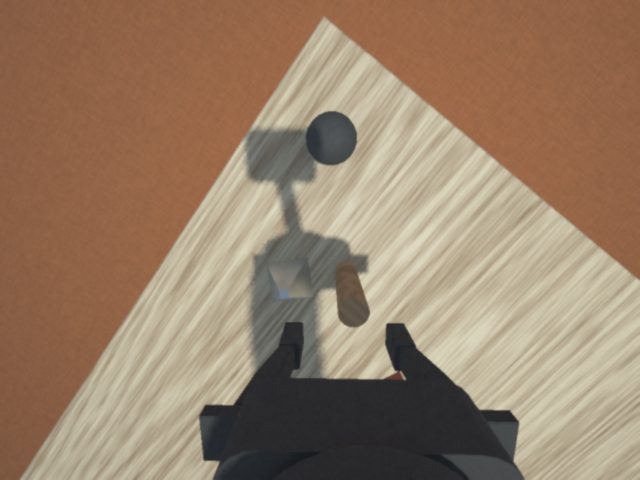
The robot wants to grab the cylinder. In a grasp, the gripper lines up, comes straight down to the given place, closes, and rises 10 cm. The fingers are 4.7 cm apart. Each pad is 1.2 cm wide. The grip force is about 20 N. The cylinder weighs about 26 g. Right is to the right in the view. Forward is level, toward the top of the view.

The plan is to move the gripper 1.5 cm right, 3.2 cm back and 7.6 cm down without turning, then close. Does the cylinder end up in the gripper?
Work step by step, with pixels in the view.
Open fingertips: [328, 322] and [382, 322]
Their height above the table: 6.5 cm
Way in: clear.
Between the pads: nothing. They close 0.6 cm to the side of it.
Answer: No

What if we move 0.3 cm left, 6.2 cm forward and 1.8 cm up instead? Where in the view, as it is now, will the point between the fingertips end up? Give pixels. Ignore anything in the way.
[342, 234]

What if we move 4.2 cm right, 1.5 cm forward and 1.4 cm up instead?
[427, 323]

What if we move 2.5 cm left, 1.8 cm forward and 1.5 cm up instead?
[298, 317]

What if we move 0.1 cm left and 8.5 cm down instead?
[337, 283]
